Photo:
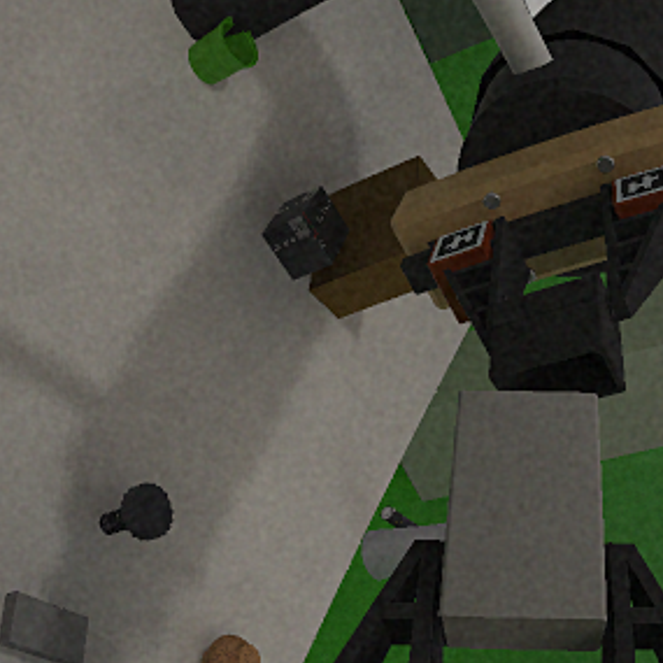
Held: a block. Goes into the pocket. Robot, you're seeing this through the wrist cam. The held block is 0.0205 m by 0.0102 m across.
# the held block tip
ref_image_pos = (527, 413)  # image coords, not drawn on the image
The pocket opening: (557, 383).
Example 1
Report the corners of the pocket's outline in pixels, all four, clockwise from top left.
(495, 378), (599, 350), (618, 389), (519, 414)
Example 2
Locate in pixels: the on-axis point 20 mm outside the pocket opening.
(559, 457)
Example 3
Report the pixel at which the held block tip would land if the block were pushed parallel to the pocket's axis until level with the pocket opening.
(530, 260)
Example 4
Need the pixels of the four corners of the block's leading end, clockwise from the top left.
(458, 389), (597, 392), (592, 435), (462, 432)
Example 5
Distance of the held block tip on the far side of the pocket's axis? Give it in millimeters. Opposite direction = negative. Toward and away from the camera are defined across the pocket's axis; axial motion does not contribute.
-34
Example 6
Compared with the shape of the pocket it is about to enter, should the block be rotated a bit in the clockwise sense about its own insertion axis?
No
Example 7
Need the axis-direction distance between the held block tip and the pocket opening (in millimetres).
37 mm
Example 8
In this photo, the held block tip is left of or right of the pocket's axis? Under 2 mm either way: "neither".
left
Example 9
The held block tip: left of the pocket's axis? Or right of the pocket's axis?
left
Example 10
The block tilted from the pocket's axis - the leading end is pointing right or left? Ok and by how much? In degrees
0 degrees
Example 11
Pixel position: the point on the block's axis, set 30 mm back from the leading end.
(523, 591)
